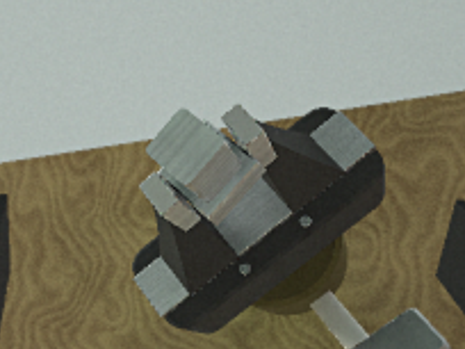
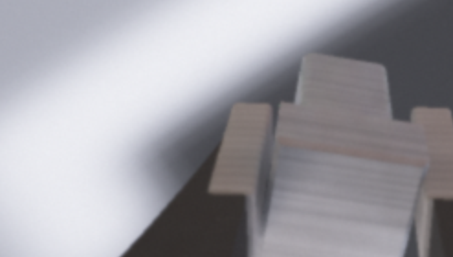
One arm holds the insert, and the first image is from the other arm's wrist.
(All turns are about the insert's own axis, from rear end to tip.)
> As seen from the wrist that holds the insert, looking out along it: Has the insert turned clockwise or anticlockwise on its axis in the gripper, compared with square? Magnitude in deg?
clockwise, 9°
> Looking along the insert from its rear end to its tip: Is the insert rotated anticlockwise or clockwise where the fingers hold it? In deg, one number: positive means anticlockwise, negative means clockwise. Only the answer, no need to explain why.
-9
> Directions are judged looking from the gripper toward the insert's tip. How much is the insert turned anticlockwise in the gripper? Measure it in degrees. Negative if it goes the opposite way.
-9
